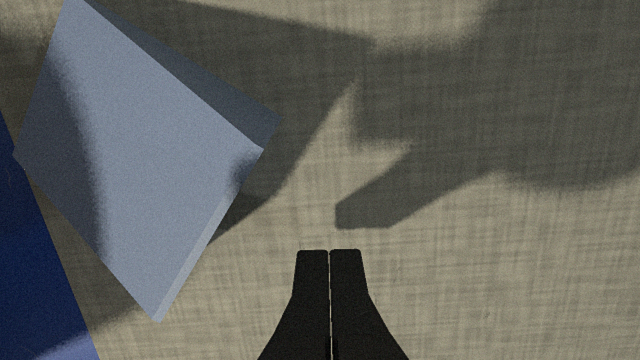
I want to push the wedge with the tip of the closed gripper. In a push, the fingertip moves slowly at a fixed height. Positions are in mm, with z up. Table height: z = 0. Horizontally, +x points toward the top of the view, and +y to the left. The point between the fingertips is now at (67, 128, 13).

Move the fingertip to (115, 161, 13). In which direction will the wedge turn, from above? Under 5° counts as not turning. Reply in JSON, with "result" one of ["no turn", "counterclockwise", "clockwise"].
{"result": "counterclockwise"}

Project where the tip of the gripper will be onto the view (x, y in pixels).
(181, 78)

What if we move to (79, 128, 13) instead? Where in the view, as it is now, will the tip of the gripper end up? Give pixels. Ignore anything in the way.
(329, 224)
